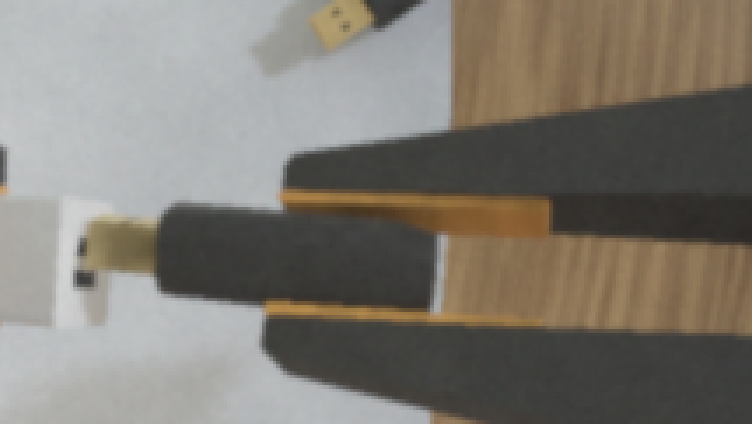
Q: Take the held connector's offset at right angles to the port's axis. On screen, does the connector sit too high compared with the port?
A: Yes
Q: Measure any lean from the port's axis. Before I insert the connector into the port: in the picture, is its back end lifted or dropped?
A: Dropped
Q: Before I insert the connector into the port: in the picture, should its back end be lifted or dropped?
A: Lifted
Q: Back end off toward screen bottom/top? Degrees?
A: Toward screen bottom, 2.8°
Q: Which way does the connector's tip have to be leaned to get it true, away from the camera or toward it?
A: Away
